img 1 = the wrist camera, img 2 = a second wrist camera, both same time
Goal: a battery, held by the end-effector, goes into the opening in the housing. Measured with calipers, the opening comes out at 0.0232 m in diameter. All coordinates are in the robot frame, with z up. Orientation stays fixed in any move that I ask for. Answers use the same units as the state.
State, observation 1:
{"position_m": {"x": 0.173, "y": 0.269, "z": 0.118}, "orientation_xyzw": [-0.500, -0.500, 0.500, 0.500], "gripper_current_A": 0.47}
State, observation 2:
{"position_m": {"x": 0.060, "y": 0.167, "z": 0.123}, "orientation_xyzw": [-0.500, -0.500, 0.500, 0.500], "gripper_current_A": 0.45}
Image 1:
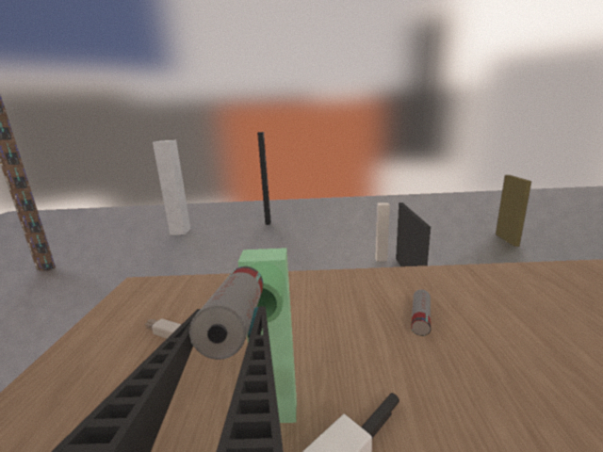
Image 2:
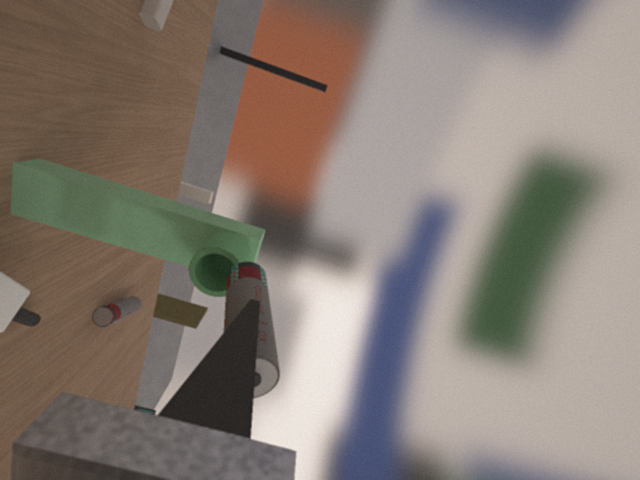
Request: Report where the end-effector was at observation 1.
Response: {"x": 0.173, "y": 0.269, "z": 0.118}
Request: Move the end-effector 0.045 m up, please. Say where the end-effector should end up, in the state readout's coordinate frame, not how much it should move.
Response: {"x": 0.060, "y": 0.167, "z": 0.168}
